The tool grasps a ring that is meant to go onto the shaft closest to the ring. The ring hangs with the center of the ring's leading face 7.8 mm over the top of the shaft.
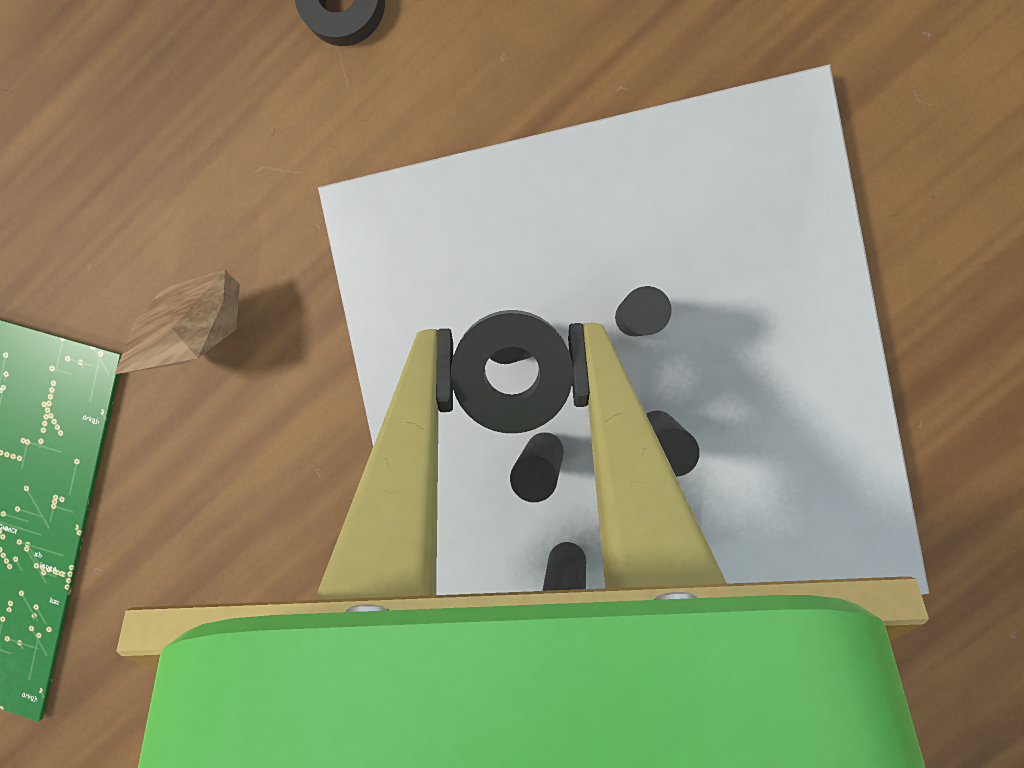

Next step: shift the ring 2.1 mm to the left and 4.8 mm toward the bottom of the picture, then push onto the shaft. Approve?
No. That move goes the wrong way. Tilt the ring's tail end 6° to the left and 8° toward the top of the picture, pivoting on its leading end. Move the ring 2.1 mm to the left and 4.8 mm toward the top of the picture. Then slide it straight on.
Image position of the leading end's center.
[511, 368]
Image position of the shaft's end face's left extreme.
[481, 340]
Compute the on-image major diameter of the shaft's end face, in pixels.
48
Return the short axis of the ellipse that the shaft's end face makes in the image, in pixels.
47
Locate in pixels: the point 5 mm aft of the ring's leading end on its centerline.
[512, 373]
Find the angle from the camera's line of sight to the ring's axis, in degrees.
10
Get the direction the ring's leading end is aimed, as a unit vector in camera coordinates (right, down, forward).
[-0.01, -0.19, 0.98]
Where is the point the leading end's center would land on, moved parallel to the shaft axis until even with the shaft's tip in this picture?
[516, 366]
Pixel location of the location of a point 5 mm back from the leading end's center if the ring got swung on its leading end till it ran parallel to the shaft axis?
[508, 369]
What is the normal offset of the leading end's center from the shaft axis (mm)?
5.2
